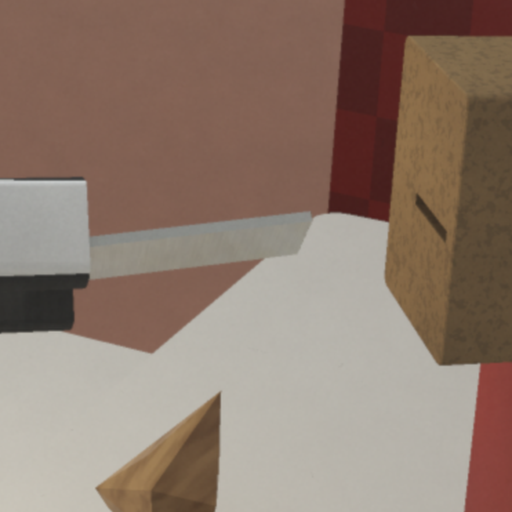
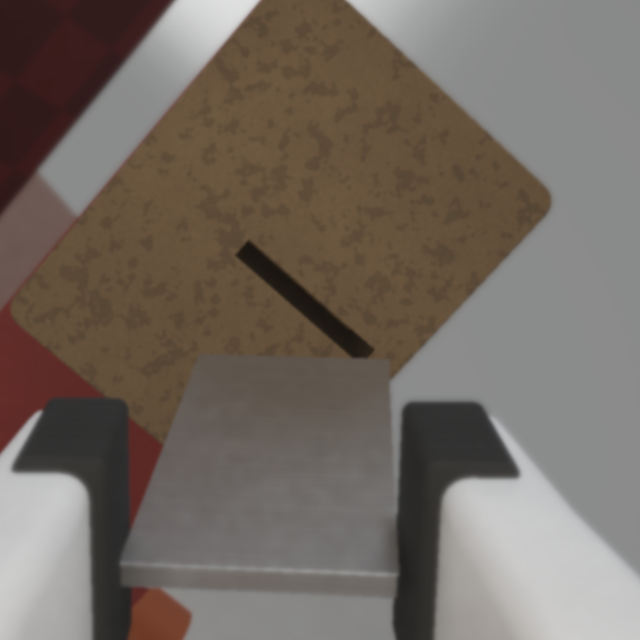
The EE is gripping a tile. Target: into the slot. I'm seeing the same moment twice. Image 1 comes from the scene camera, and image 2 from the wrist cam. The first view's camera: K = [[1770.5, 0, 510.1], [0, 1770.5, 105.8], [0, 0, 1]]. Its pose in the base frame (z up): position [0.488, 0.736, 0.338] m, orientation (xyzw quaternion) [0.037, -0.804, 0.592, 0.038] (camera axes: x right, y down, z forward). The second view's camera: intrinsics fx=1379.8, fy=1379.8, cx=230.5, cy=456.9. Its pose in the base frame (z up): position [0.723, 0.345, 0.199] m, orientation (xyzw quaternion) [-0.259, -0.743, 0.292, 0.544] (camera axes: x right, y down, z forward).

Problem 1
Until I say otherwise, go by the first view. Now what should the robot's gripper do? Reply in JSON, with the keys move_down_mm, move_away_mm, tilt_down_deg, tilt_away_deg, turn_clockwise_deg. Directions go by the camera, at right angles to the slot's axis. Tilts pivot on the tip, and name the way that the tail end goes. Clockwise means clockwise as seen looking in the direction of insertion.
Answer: {"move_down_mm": -3.3, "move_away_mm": -1.8, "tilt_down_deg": -5, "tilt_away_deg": -3, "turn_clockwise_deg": 41}
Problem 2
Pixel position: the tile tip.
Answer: [304, 233]
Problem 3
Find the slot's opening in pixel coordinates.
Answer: [430, 217]
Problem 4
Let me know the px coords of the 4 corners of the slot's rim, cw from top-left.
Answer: [416, 191], [446, 231], [445, 244], [415, 204]
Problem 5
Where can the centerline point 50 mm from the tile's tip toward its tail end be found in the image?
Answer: [106, 256]
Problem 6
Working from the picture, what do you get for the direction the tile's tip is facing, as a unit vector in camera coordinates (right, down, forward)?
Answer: [0.95, -0.10, 0.30]
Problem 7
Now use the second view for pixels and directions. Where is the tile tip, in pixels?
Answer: [293, 364]
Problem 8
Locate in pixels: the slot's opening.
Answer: [305, 303]
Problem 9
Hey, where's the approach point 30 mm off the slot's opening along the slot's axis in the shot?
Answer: [311, 342]
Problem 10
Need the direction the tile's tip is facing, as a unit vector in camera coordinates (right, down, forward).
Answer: [0.09, -0.36, 0.93]
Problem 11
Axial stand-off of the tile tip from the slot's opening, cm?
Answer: 3.35 cm
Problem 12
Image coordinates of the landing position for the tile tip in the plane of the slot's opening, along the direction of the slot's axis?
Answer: [288, 317]
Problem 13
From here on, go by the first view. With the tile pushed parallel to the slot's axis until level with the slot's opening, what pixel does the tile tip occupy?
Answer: [429, 229]
